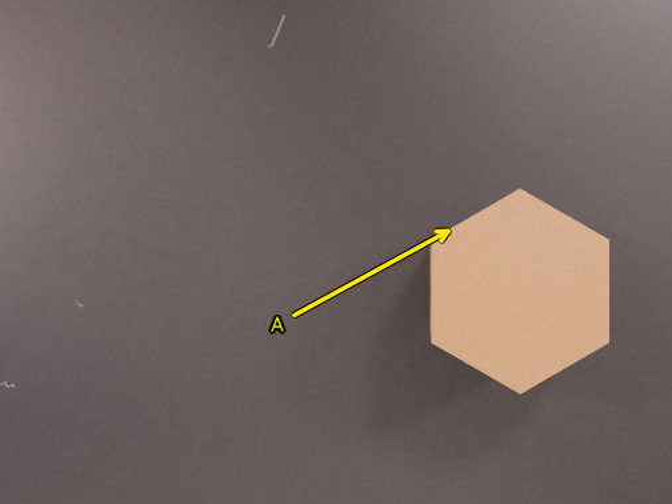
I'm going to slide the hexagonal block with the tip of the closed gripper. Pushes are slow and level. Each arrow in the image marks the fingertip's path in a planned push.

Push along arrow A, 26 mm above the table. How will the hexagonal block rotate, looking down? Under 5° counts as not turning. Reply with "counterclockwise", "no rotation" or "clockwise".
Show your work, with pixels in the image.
The push goes from (294, 315) to (448, 231).
In the image, it goes mostly right.
The center of mass is at (511, 290).
The push's line passes above the center of mass.
Pushing right, above the center of mass, turns it clockwise.
Answer: clockwise
